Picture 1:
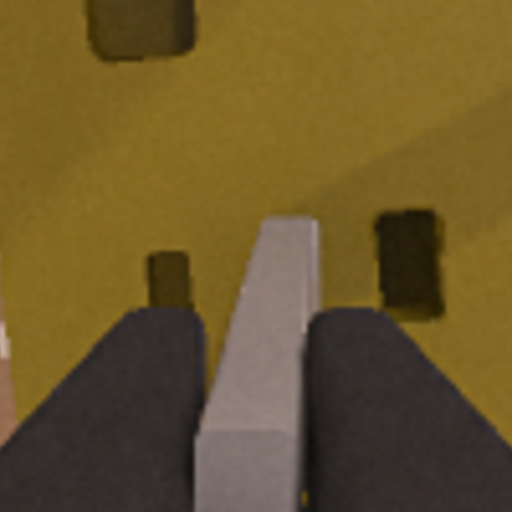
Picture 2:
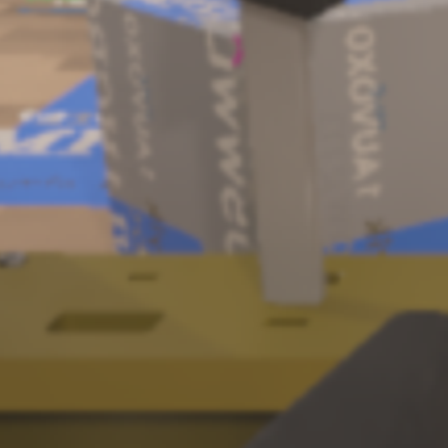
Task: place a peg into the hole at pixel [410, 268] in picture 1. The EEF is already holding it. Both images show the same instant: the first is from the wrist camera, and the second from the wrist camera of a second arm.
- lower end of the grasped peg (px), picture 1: x=289, y=271
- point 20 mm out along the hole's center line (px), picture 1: x=429, y=320
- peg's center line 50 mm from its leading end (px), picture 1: x=256, y=452
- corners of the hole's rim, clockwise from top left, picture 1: x=373, y=215, x=437, y=209, x=446, y=321, x=383, y=326
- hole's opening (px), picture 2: x=311, y=277
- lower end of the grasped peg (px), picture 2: x=294, y=297
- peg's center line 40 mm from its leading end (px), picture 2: x=272, y=17
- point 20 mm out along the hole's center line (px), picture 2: x=301, y=145
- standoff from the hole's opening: 0.3 mm
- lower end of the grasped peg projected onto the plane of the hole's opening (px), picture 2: x=295, y=298
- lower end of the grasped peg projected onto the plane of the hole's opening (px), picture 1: x=289, y=271
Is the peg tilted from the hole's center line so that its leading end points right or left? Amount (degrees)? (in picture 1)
right, 2°
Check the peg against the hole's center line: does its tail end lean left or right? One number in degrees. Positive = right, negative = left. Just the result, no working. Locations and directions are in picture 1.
-2
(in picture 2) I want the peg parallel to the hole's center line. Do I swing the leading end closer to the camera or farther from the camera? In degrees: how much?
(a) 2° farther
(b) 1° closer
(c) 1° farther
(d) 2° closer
d
